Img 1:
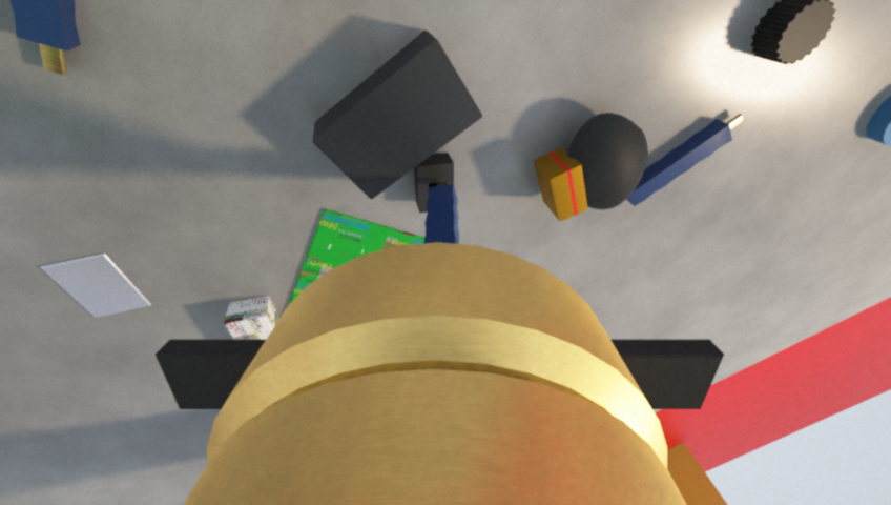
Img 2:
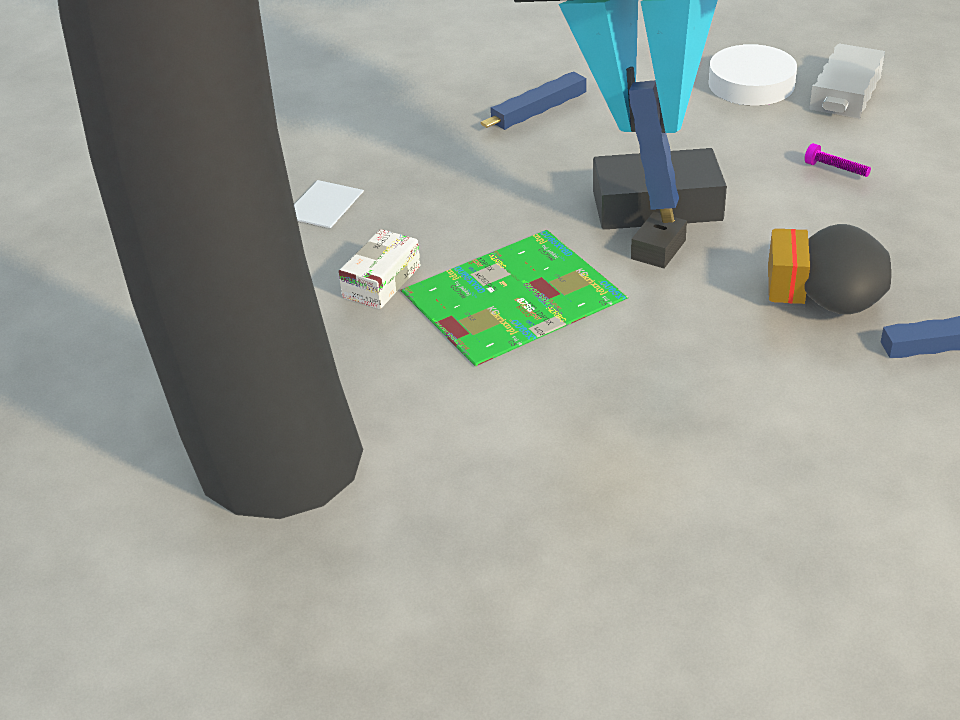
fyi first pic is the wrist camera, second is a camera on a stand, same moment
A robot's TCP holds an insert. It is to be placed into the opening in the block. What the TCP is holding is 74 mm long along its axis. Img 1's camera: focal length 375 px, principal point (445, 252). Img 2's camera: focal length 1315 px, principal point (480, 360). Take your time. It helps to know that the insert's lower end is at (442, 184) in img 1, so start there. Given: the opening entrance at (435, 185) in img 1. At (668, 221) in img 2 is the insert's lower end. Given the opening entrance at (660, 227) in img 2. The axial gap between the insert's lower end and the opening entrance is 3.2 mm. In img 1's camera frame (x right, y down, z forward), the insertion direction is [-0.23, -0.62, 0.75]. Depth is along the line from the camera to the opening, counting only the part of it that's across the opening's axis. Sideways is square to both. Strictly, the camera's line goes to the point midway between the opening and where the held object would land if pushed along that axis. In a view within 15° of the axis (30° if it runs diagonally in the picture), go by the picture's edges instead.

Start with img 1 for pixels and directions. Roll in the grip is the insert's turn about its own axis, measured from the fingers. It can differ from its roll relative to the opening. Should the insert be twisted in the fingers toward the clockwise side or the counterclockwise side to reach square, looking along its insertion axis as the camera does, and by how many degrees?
the clockwise side, 13 degrees
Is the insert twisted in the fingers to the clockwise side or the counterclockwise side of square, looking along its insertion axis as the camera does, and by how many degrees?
the counterclockwise side, 13 degrees
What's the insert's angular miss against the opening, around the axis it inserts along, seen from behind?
13 degrees counterclockwise
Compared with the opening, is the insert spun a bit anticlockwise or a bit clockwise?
anticlockwise
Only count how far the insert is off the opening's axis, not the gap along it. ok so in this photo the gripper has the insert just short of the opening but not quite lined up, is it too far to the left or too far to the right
too far to the right
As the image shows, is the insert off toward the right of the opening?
Yes
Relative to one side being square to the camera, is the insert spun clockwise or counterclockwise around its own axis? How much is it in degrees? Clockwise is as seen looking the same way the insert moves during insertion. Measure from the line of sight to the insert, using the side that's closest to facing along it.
Counterclockwise, 14°
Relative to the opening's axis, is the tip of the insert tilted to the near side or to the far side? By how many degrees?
Far side, 5°
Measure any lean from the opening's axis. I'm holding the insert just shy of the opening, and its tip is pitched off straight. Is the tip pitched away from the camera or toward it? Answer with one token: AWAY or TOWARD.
AWAY
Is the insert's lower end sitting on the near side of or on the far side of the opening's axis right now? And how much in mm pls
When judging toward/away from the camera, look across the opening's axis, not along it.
Near side, 0.5 mm
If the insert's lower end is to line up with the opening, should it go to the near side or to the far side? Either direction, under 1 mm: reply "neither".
neither
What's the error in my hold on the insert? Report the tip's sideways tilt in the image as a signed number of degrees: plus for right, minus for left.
12°
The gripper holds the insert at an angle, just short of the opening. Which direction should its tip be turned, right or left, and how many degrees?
Left, 12 degrees
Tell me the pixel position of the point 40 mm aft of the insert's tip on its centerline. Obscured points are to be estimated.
(442, 231)
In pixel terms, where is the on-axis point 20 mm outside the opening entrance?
(443, 206)
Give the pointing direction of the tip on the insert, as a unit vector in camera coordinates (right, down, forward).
[0.00, -0.63, 0.78]
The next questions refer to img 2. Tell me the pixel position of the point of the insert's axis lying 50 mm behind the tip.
(651, 131)
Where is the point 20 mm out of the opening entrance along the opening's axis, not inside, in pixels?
(661, 193)
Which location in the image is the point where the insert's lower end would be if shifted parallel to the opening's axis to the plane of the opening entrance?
(668, 226)
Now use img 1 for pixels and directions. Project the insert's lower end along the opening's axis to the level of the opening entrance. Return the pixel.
(441, 181)
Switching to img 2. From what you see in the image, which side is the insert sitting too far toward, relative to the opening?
The right
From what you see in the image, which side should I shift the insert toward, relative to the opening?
The left
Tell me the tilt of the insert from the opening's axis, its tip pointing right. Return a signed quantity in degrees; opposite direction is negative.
+12
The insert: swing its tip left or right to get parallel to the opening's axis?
Left
